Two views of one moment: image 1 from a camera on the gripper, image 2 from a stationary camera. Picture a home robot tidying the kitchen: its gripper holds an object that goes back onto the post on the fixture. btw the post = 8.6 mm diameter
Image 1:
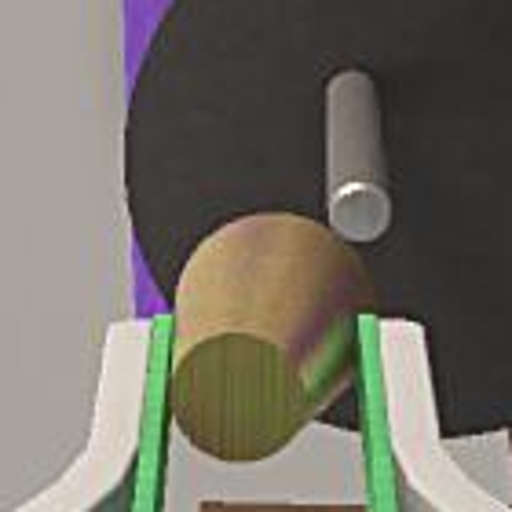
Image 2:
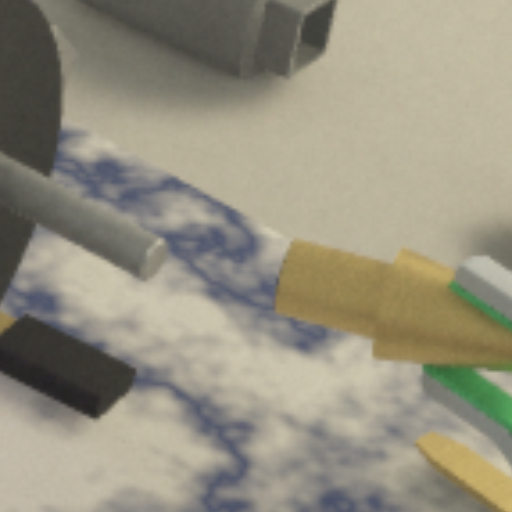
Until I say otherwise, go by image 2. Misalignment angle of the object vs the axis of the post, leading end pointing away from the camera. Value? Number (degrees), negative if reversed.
-10
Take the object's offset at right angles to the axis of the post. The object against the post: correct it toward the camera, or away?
away
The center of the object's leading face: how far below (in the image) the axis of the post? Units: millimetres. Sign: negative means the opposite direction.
-8.8
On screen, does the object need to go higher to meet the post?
No
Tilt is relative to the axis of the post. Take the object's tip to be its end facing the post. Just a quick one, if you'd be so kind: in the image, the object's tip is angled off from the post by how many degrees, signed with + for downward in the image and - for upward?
+13°
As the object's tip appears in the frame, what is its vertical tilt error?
Tip tilted down
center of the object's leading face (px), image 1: (293, 276)
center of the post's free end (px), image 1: (360, 214)
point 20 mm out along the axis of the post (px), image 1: (364, 283)
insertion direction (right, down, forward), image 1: [0.04, -0.33, 0.94]
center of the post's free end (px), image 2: (155, 261)
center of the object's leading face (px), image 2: (285, 275)
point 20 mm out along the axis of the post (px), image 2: (244, 308)
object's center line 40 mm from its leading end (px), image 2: (500, 332)
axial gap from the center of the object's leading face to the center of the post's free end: 25.0 mm
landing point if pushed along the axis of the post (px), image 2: (173, 216)
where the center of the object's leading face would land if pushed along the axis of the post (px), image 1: (297, 191)
